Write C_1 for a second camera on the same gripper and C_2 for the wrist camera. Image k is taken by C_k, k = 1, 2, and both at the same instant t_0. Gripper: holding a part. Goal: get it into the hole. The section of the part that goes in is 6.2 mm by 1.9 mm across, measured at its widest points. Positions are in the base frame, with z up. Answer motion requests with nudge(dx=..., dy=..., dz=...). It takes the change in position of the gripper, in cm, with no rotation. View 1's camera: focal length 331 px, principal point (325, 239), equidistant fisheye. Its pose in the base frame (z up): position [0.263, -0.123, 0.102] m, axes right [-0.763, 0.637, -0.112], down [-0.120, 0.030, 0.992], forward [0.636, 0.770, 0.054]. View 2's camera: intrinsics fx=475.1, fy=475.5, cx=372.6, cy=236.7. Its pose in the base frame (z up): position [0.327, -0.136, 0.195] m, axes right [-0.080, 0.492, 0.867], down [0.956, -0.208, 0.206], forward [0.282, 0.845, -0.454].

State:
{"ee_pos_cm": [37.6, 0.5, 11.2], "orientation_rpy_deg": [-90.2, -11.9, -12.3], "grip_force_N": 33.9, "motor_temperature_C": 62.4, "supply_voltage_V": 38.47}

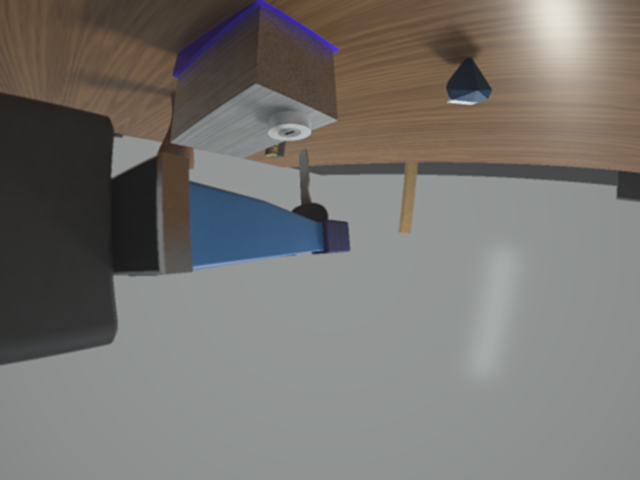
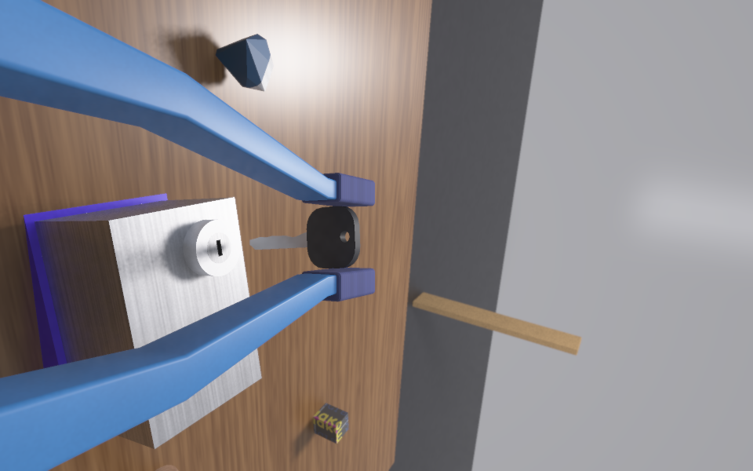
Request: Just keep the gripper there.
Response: nudge(dx=0.0, dy=0.0, dz=0.0)

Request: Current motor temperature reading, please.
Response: 62.4 C

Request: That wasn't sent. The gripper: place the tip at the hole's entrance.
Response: nudge(dx=0.1, dy=-1.1, dz=-0.6)
